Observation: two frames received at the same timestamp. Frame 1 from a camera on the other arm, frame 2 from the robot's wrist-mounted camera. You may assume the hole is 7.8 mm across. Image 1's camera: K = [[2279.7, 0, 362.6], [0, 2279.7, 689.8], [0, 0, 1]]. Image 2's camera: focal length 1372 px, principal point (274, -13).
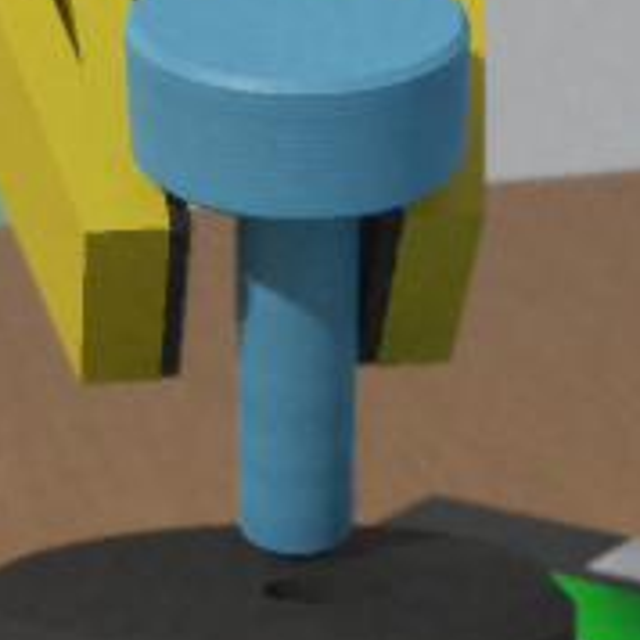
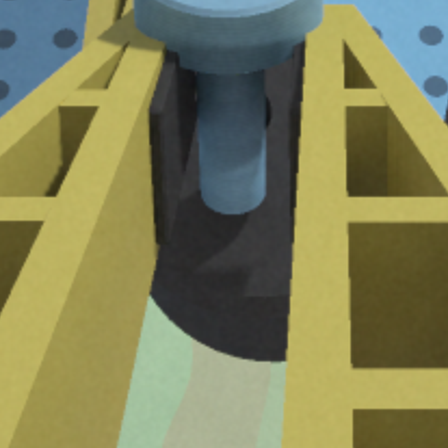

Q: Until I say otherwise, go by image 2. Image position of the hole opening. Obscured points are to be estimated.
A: (238, 112)

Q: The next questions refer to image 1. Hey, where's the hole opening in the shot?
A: (326, 589)

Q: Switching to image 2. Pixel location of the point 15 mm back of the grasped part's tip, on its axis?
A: (230, 93)

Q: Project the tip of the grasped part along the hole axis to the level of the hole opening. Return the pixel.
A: (234, 198)

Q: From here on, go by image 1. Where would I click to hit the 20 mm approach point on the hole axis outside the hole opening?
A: (320, 247)

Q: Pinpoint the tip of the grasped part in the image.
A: (296, 525)

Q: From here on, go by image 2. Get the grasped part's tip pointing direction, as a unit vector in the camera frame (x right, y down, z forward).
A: [0.00, 0.78, 0.62]

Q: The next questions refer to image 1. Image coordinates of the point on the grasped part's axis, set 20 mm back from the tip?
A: (297, 241)

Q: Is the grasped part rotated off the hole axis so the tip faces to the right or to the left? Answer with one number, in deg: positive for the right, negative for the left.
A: -1

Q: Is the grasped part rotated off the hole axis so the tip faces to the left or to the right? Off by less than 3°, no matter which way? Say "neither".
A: neither

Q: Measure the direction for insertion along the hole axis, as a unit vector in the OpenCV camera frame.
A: [0.01, 0.96, 0.26]

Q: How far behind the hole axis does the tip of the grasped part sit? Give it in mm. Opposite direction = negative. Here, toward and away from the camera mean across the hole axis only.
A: 10.2

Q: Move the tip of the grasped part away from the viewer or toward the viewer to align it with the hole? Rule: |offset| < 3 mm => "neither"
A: toward

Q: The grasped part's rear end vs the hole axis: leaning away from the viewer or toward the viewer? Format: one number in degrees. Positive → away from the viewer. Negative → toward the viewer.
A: -24

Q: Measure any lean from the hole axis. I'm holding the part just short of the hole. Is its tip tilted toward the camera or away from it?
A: Away from the camera.

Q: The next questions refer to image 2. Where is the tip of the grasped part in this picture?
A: (233, 192)

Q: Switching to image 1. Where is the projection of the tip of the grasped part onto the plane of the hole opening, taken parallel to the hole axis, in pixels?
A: (297, 554)

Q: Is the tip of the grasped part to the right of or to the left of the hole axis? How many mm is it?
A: 1.8 mm left

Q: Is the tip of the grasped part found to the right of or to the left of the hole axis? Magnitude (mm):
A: 1.8 mm left

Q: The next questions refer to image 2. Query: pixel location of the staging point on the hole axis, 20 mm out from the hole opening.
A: (222, 37)
